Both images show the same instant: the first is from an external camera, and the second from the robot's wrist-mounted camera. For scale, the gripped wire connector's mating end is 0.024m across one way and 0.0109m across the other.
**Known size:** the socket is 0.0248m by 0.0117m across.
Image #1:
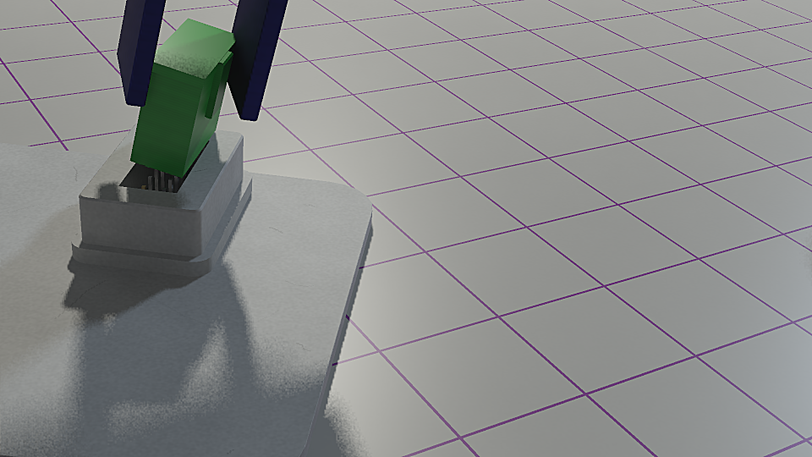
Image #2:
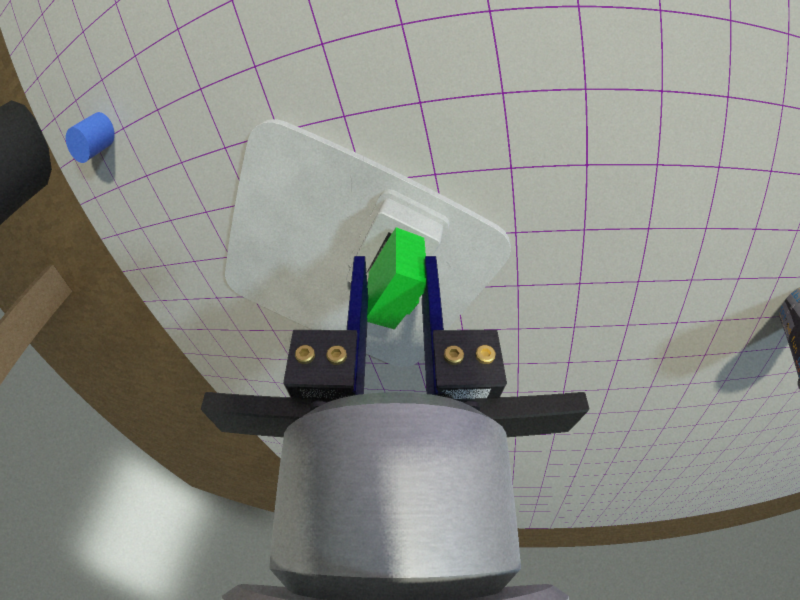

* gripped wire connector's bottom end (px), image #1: (174, 145)
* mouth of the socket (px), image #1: (166, 162)
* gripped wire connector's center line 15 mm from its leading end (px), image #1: (188, 82)
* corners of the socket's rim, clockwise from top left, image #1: (156, 134), (209, 140), (176, 193), (118, 186)
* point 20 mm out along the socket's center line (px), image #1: (163, 71)
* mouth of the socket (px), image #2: (389, 262)
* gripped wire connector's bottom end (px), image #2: (395, 255)
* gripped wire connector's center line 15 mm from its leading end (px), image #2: (395, 285)
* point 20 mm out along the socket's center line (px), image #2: (377, 299)
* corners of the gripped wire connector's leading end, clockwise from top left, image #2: (395, 226), (424, 237), (394, 280), (368, 271)
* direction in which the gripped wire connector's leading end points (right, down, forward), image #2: [0.00, -0.76, 0.66]
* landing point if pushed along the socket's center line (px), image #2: (396, 252)
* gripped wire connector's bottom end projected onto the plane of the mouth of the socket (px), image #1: (174, 151)
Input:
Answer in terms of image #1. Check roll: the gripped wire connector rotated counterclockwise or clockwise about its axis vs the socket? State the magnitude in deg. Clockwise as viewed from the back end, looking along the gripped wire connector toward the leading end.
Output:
1° clockwise
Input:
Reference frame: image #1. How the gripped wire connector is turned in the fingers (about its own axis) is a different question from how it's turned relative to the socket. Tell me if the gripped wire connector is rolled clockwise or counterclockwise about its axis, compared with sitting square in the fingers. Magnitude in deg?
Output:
25° clockwise
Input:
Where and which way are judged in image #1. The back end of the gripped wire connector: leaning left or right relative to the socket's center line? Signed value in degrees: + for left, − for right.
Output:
-12
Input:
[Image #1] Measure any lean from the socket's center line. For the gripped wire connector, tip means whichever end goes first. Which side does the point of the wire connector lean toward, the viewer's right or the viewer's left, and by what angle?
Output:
The viewer's left, 12°
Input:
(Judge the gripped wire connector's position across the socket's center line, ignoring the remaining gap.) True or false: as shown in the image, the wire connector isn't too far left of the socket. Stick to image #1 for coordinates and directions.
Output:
True
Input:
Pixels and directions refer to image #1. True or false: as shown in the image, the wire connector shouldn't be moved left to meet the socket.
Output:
False
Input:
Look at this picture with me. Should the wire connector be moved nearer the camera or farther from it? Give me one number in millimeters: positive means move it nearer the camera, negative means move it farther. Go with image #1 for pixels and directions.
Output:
+5.1 mm
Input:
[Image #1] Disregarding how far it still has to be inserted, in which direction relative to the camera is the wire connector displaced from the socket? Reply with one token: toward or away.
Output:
away
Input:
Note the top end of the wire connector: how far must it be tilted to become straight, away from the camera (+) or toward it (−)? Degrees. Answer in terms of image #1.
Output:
4°
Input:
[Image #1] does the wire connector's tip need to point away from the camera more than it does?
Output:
no
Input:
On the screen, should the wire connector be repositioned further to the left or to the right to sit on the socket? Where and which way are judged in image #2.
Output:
It should be repositioned further to the left.
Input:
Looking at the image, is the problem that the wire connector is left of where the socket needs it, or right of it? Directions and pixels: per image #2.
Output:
It's right of it.
